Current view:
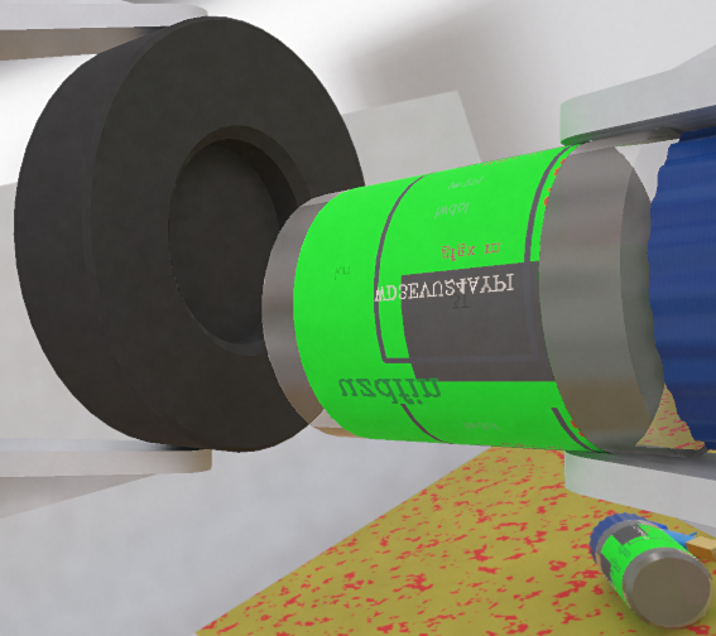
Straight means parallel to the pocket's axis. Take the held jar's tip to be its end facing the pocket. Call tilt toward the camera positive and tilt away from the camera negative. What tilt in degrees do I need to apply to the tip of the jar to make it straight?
+2.2°
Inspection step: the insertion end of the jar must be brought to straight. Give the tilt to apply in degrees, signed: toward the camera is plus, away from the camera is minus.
2.2°
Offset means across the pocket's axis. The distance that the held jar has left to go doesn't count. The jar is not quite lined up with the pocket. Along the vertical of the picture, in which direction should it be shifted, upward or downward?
Upward
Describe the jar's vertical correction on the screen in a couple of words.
Move it up
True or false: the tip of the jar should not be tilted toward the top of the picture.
False
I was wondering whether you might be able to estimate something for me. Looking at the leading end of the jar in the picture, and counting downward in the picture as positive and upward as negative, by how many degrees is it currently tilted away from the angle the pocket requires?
+1.8°
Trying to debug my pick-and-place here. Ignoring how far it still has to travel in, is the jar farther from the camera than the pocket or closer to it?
Closer
